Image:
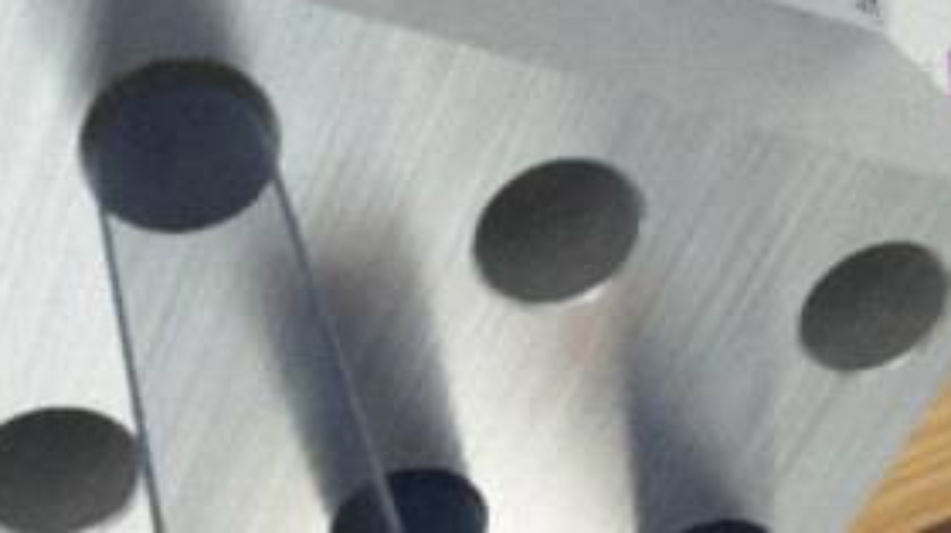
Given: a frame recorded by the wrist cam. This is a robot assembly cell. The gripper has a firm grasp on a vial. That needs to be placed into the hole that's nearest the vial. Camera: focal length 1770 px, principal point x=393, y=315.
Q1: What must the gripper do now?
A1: It's lined up and straight, so push it straight in.
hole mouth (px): x=180, y=147
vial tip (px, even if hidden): x=180, y=158
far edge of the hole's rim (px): x=200, y=224
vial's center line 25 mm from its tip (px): x=216, y=300
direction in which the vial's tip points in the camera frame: [-0.22, -0.58, 0.78]
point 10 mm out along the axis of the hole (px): x=194, y=199
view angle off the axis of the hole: 31°
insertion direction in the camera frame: [-0.22, -0.58, 0.79]
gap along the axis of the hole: 2.0 mm
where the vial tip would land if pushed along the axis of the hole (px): x=178, y=148
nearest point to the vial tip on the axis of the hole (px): x=183, y=157
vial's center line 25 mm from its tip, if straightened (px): x=217, y=300
